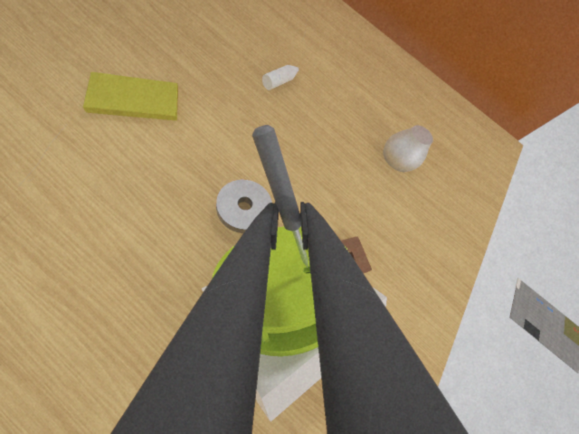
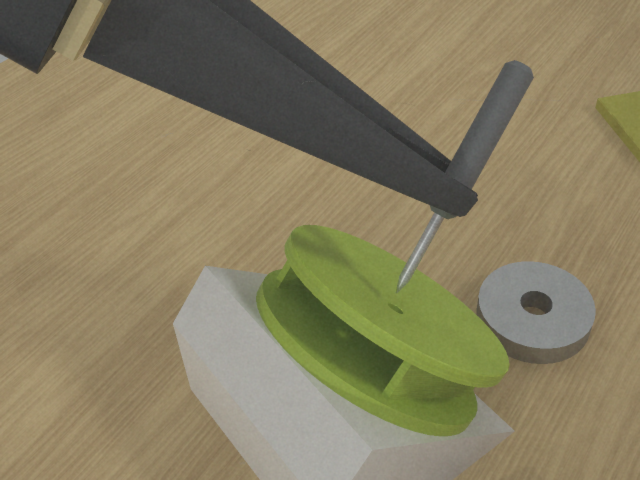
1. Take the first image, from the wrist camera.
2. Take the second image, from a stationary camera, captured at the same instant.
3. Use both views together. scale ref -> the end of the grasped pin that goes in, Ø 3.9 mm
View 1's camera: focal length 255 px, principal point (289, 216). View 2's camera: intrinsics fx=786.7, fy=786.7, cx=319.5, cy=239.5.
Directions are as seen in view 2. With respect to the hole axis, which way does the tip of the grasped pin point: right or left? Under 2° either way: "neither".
Right

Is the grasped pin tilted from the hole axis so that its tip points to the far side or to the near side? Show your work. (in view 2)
If it were straight, the grasped pin would be seen about 74° from end-on
It's seen about 81° from end-on
Its tail end leans 81 - 74 = 7° to the far side, so its tip points to the near side
=> Near side

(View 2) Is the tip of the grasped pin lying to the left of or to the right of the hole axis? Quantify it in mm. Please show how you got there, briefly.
Tip at (396, 293), hole at (395, 308)
Gap along the axis ≈ 4.8 mm
Pushed straight in, it lands at (388, 304)
Its miss has a component of 7.7 px left
Scale that way ≈ 2.95 px/mm
Offset = 7.7 / 2.95 = 2.6 mm
=> 2.6 mm left

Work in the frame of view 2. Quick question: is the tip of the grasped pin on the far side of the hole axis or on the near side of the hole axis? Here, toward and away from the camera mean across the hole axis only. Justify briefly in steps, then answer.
View 2: tip at (396, 293), hole at (395, 308)
View 1: tip at (307, 267), hole at (307, 269)
Let g be the gap along the axis, d the offset away from view 2's camera, and s the offset to the right in view 2
s ≈ -2.6 mm
In view 2 it looks 4.3 mm out along the axis: 0.96 g + 0.29 d = 4.3
In view 1 it looks -0.1 mm across the axis (right is positive): -0.89 d + 0.45 s = -0.1
Solving: g = 4.8 mm, d = -1.2 mm
=> Near side
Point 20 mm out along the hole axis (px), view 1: (304, 244)
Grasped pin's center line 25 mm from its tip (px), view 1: (296, 235)
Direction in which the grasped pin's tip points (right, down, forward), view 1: [0.27, 0.82, 0.51]
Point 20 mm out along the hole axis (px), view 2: (426, 260)
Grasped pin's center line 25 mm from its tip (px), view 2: (431, 228)
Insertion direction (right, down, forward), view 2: [-0.50, 0.83, 0.27]
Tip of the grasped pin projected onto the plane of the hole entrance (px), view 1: (308, 272)

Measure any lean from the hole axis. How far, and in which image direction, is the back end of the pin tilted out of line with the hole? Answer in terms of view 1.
8° to the left

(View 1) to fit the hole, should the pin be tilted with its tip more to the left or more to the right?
left
